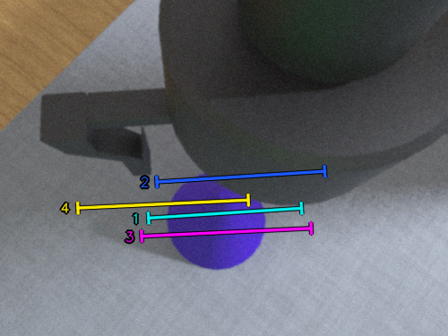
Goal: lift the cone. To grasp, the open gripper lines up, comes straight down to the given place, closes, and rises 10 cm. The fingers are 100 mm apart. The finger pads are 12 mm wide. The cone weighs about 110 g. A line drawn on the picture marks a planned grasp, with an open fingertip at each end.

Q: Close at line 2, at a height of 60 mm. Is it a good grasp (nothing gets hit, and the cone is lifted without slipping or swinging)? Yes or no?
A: No
